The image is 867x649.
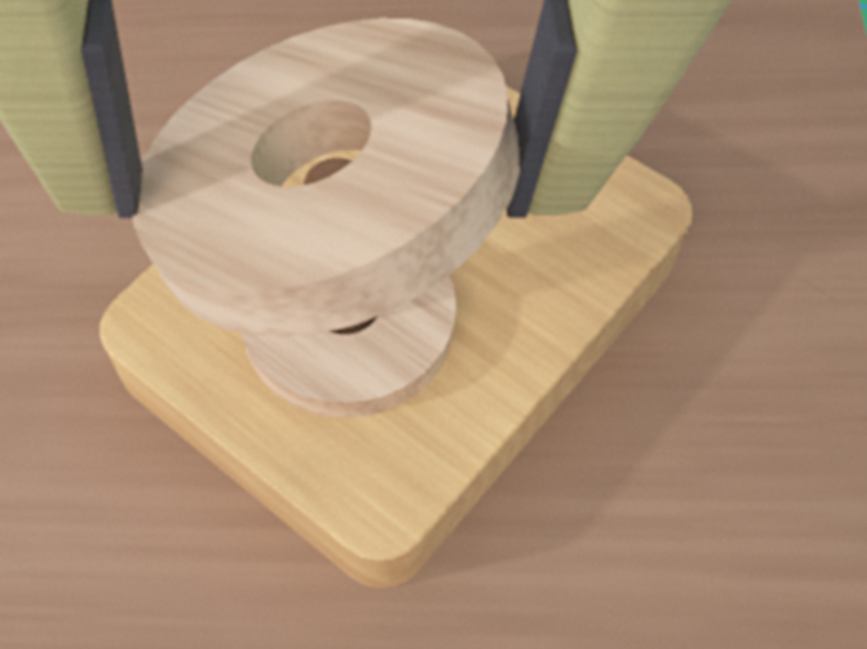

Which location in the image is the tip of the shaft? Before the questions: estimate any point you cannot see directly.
(335, 179)
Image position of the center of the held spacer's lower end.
(331, 192)
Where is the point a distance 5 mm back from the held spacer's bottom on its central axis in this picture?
(318, 160)
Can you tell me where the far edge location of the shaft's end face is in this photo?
(333, 158)
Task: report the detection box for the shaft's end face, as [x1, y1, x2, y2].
[308, 158, 361, 201]
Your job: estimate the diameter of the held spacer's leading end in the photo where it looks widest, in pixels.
380 px
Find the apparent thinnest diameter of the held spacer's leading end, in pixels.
238 px
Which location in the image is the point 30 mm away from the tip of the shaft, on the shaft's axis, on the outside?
(324, 55)
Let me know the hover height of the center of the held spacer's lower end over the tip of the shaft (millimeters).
45.0 mm
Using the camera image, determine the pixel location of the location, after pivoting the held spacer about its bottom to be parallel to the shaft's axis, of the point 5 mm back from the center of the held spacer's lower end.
(328, 166)
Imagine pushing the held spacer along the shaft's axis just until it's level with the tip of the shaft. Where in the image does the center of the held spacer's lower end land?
(347, 364)
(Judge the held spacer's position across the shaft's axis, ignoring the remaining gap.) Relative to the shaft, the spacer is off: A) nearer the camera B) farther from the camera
A
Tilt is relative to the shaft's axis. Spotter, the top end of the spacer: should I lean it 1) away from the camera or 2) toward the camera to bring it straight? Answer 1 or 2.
2
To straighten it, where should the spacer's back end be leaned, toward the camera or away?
It should be leaned toward the camera.
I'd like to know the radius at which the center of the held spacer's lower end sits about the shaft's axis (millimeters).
35.9 mm
